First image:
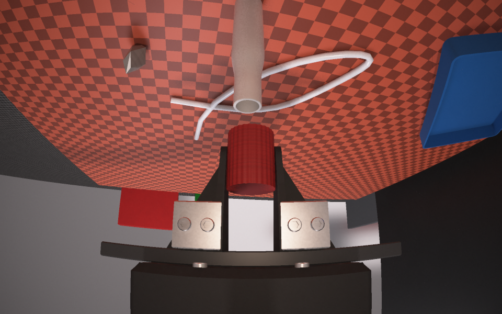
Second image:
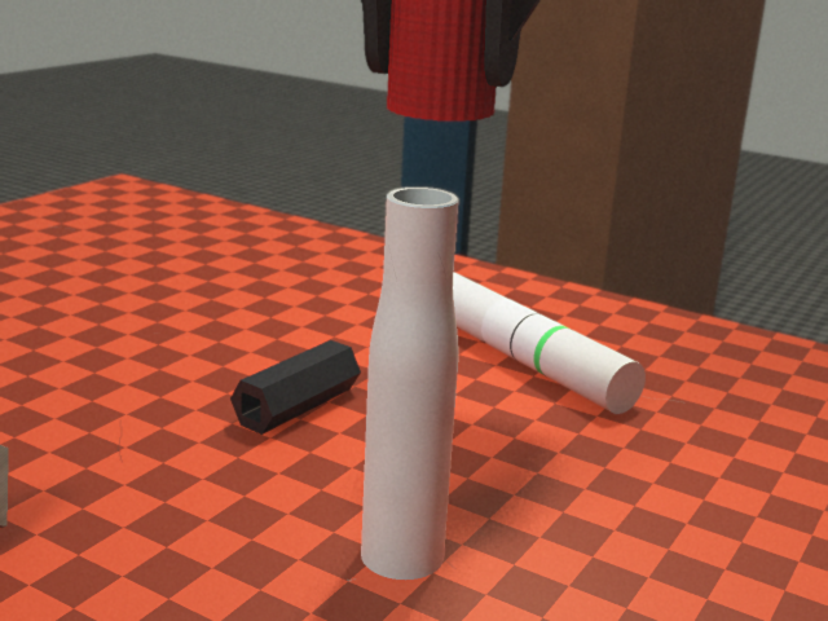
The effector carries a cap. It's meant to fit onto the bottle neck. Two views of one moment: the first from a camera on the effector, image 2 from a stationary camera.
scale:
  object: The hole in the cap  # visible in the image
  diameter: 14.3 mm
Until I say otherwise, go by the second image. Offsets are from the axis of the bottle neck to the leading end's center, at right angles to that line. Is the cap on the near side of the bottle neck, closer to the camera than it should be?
No
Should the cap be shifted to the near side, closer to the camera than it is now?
Yes
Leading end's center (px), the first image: (250,134)
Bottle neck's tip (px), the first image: (247,106)
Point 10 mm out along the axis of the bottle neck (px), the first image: (247,125)
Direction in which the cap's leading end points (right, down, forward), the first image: [0.00, -0.93, 0.36]
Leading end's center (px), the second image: (440,109)
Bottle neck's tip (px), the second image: (422,196)
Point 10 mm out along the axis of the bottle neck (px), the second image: (425,143)
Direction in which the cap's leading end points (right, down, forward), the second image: [-0.05, 0.93, 0.37]
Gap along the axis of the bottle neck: 16 mm
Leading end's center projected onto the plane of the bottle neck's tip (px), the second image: (435,194)
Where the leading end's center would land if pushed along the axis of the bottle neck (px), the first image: (250,103)
